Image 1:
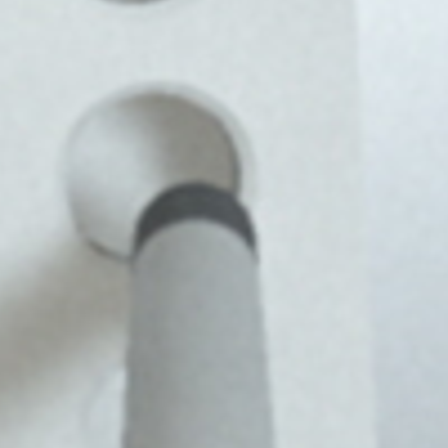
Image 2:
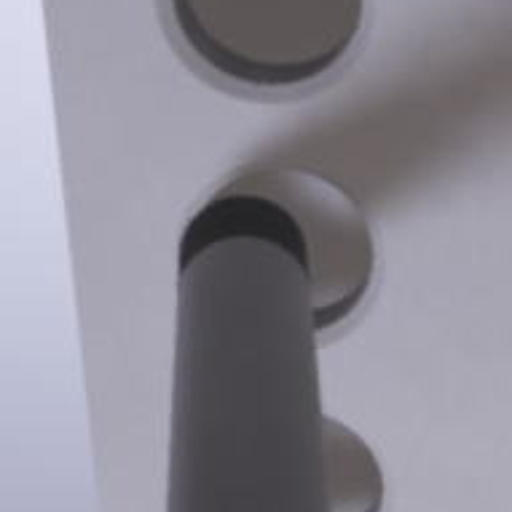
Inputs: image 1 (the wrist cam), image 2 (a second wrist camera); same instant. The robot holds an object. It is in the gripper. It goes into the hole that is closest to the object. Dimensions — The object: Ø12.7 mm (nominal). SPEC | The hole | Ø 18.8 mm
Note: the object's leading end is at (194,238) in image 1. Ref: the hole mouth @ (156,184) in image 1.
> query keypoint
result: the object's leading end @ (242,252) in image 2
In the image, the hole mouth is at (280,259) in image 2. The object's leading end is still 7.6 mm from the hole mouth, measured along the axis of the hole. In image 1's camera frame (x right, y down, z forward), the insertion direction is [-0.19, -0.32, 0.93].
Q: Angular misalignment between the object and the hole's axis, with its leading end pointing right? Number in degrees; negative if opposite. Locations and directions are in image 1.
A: 10
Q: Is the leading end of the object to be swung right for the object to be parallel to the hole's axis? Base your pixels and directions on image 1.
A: no
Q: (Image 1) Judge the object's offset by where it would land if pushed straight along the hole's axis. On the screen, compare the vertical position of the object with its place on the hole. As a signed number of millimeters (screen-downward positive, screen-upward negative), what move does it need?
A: -4.1 mm
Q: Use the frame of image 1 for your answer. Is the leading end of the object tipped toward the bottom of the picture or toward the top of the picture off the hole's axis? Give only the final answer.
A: up
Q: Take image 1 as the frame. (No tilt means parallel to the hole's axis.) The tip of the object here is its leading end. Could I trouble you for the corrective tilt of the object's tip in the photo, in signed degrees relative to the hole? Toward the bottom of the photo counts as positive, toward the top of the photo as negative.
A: +6°
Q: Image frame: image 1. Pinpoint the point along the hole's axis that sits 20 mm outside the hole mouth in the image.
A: (190,227)
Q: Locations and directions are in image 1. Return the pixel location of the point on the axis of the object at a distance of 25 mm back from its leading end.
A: (196,327)
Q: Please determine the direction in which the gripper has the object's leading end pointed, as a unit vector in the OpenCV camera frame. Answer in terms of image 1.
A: [-0.02, -0.43, 0.90]
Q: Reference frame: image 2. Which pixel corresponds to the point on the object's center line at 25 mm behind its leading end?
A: (245,345)
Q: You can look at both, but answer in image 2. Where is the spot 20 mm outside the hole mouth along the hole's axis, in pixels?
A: (249,348)
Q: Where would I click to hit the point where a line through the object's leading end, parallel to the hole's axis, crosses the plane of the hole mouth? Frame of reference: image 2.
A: (255,221)
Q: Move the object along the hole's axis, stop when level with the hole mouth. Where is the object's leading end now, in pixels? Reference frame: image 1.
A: (181,222)
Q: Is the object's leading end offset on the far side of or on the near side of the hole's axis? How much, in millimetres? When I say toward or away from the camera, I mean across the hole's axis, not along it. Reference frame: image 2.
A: 3.0 mm to the near side
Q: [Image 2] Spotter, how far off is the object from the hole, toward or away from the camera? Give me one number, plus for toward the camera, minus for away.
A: +3.0 mm
